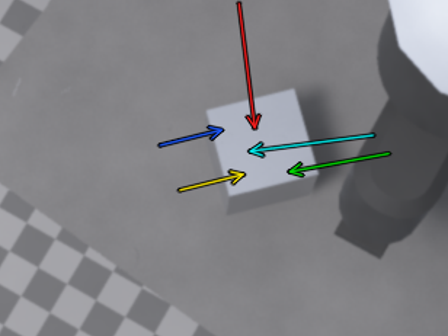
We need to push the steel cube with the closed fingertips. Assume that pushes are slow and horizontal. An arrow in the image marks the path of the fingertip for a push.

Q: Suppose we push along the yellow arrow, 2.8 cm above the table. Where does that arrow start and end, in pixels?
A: From (179, 190) to (243, 174)

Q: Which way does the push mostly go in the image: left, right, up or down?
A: right

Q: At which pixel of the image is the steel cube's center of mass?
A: (259, 153)

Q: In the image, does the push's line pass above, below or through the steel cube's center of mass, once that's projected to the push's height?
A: Below it

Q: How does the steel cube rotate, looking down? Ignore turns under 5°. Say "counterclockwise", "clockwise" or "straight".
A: counterclockwise
